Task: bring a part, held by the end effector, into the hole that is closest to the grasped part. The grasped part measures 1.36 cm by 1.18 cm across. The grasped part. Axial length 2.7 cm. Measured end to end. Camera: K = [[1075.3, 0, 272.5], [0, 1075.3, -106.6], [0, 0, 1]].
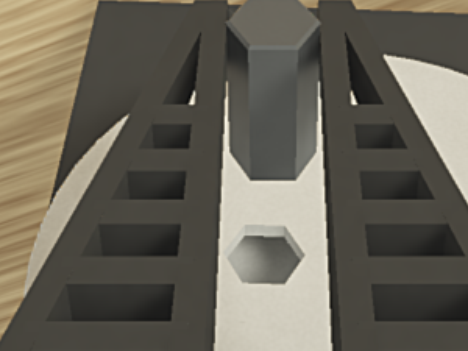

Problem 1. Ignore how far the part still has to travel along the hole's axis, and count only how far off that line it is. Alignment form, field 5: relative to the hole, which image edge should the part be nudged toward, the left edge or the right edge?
Left edge
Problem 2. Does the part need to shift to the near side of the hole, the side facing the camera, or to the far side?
far
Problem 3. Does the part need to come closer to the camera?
No.
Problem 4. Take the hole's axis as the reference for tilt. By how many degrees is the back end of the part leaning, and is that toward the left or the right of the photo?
2.1°, toward the left.
